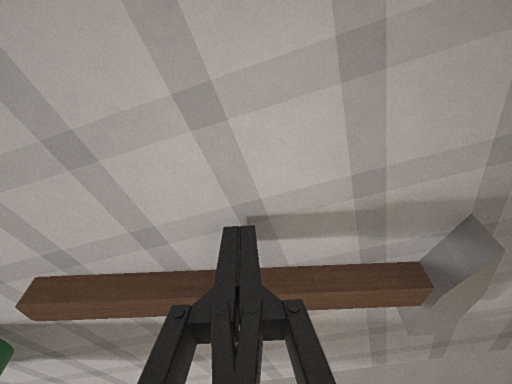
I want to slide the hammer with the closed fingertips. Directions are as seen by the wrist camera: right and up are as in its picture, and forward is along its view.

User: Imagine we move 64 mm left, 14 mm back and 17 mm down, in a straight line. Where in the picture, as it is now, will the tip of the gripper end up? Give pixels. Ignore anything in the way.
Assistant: (99, 281)

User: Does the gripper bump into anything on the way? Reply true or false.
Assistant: false
